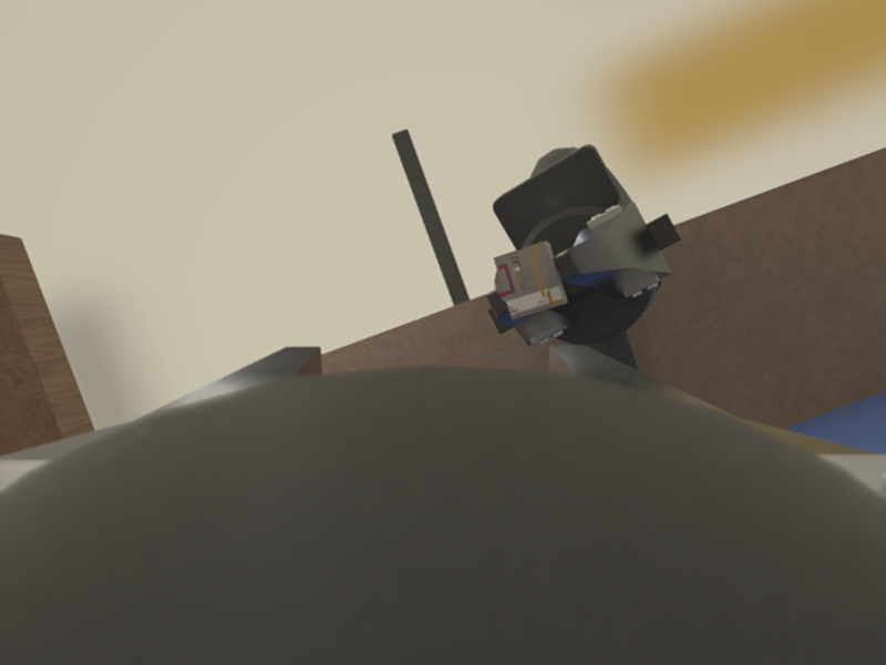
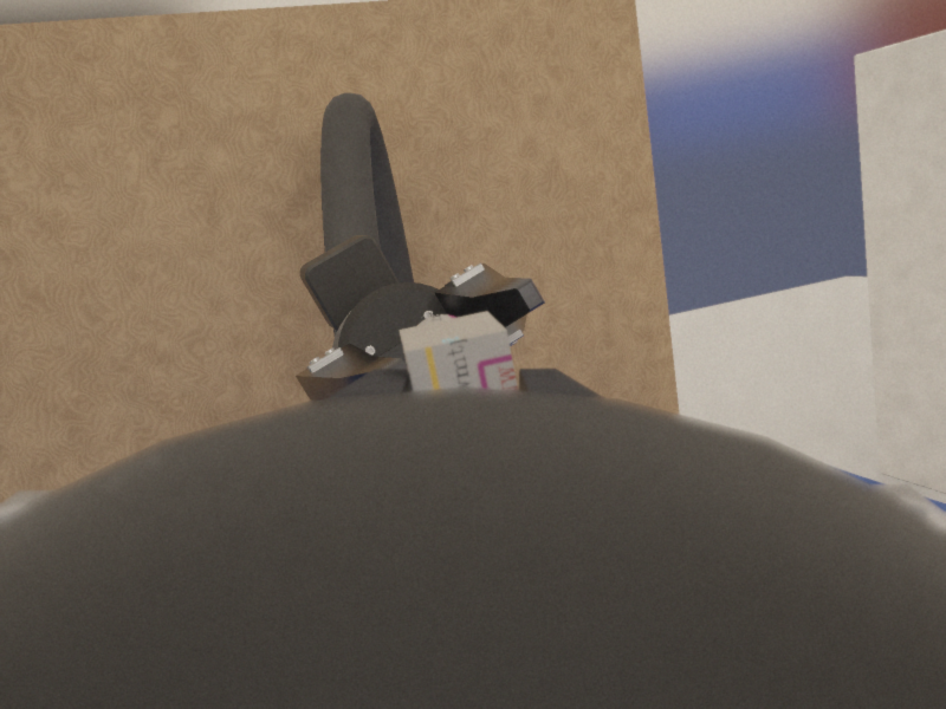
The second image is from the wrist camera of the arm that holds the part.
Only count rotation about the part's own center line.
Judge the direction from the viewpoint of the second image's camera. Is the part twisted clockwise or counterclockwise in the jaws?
Counterclockwise

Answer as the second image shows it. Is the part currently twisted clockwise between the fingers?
No

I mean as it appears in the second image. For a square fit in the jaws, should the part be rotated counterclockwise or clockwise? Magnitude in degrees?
Clockwise, 11°
